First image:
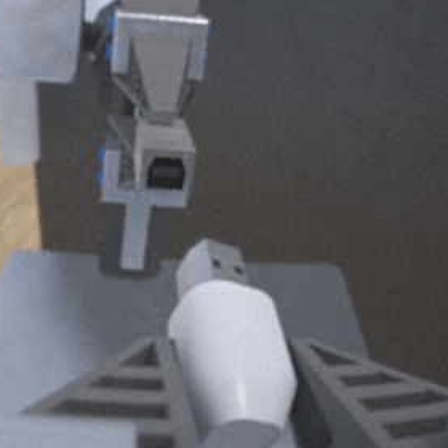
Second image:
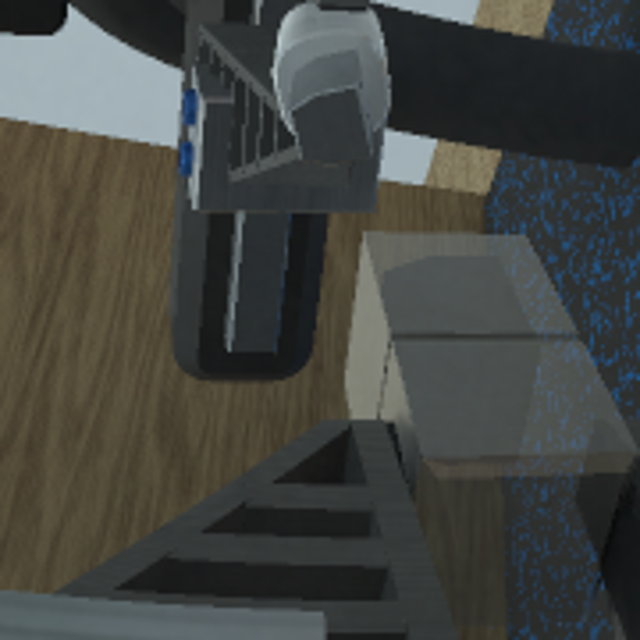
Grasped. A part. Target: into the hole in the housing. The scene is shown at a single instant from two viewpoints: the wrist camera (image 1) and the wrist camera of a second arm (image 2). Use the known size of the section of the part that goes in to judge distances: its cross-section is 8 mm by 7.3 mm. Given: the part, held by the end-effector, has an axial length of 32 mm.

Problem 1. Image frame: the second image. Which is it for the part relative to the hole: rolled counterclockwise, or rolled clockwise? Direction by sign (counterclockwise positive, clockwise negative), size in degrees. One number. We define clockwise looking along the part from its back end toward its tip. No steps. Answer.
-17
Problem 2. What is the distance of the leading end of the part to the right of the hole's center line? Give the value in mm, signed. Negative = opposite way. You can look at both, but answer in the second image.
-3.8
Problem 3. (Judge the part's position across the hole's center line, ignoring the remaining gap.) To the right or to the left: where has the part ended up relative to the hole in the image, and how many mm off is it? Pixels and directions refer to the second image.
To the left, 3.8 mm
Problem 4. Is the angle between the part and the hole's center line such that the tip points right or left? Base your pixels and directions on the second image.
left
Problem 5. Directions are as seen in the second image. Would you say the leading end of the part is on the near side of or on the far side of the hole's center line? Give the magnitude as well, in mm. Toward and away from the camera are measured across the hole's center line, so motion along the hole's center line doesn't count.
far side, 1.8 mm
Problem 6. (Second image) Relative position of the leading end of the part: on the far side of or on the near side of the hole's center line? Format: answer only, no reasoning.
far side
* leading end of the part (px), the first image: [210, 261]
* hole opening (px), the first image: [166, 173]
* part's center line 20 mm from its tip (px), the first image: [229, 361]
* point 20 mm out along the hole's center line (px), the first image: [175, 214]
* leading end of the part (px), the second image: [330, 129]
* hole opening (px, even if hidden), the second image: [434, 310]
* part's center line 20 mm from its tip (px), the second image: [332, 65]
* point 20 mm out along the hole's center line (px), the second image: [393, 190]
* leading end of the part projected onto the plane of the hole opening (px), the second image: [386, 347]
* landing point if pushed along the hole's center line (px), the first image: [181, 162]
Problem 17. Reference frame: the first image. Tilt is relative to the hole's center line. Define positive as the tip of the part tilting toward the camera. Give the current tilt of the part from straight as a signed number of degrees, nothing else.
6
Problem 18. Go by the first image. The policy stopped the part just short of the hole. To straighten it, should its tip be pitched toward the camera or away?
Its tip should be pitched away from the camera.
